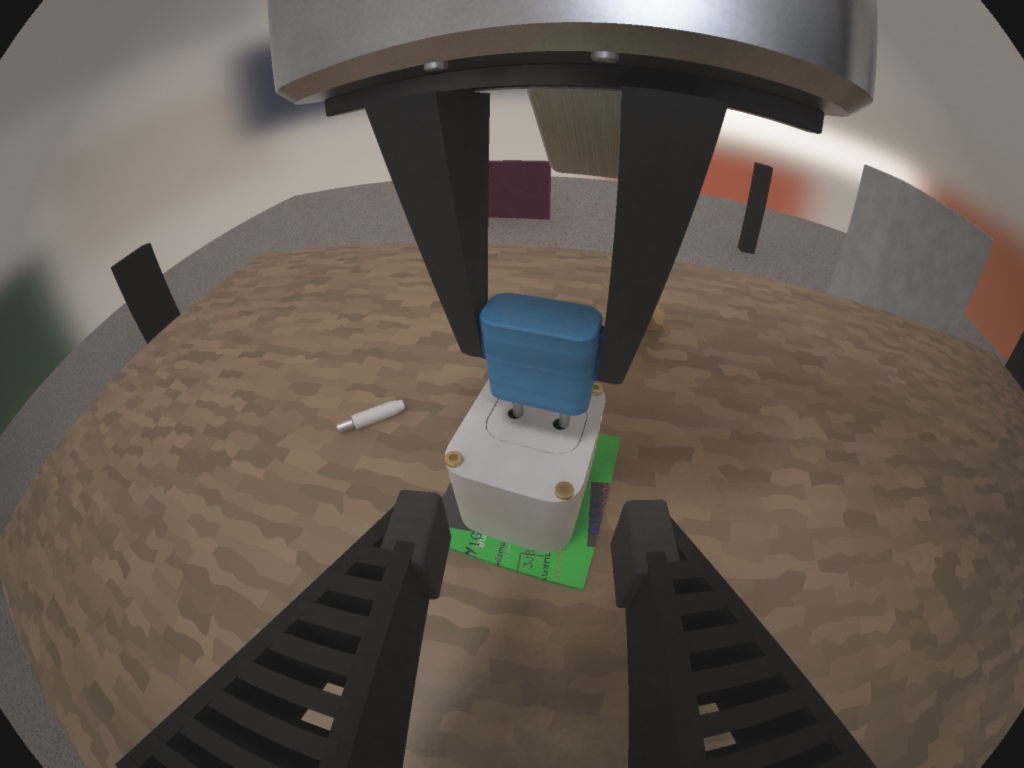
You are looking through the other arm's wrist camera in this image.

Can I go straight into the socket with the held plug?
No. Swing the held plug's back end 6° further from the camera, pivoting on its lower end. Shift the held plug 1.5 mm to the left. Then slide it straight in.
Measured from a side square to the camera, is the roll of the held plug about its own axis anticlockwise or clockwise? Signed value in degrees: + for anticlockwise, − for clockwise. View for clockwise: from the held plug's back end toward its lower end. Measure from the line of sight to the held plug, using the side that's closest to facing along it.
-16
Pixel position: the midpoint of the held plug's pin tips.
(541, 419)
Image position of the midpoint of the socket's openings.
(537, 418)
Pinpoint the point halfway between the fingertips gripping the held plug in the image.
(540, 365)
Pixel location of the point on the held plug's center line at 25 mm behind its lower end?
(541, 375)
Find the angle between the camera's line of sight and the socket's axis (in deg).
43
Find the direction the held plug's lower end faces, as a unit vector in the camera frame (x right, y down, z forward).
[0.06, 0.68, 0.74]
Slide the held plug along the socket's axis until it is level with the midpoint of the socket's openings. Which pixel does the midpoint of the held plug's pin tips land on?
(541, 419)
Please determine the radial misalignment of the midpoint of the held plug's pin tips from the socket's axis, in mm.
1.6
